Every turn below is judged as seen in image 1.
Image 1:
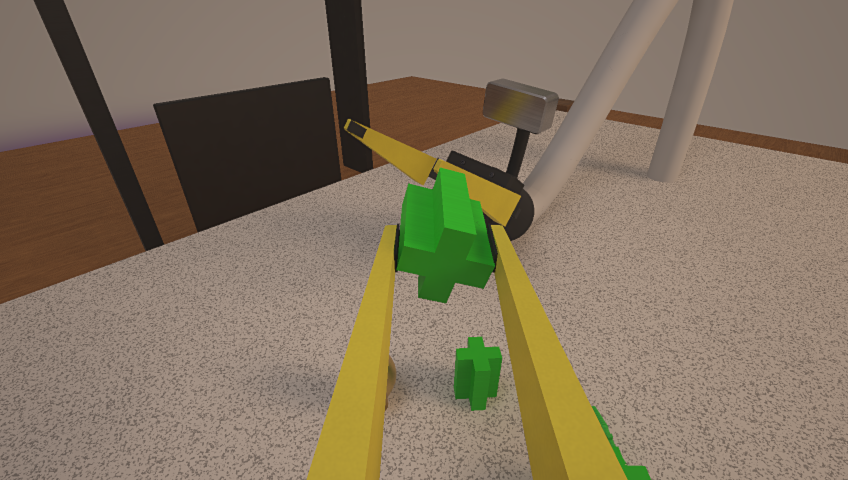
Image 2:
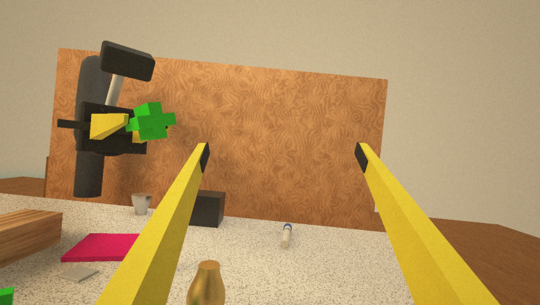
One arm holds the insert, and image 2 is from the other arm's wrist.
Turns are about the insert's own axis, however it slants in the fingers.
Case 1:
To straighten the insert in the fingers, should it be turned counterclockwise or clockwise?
counterclockwise
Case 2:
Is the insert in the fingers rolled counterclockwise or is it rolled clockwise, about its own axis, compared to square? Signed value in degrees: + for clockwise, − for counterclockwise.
16
